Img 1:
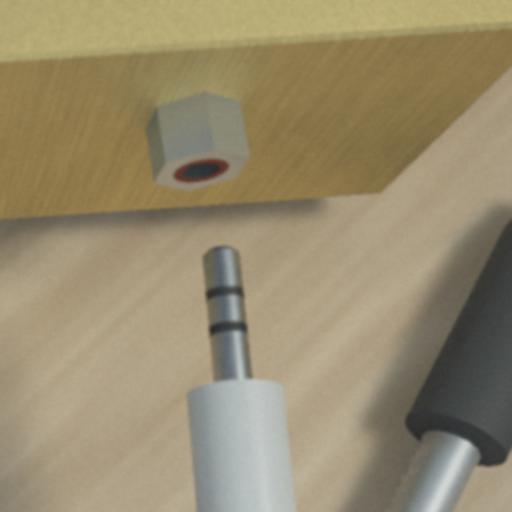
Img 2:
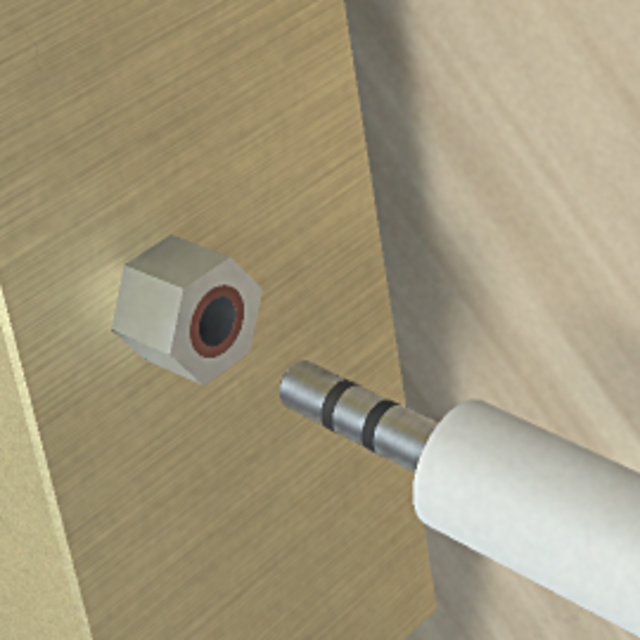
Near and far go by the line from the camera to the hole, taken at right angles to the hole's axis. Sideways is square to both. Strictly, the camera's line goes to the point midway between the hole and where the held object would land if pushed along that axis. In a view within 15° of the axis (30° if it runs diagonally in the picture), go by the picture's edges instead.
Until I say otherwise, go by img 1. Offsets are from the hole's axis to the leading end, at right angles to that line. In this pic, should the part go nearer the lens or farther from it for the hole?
Farther

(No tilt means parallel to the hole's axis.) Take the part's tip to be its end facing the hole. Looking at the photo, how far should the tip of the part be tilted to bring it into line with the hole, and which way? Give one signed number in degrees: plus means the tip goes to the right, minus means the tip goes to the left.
-3.7°

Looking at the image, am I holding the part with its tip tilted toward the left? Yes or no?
No

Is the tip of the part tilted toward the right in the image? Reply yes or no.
yes
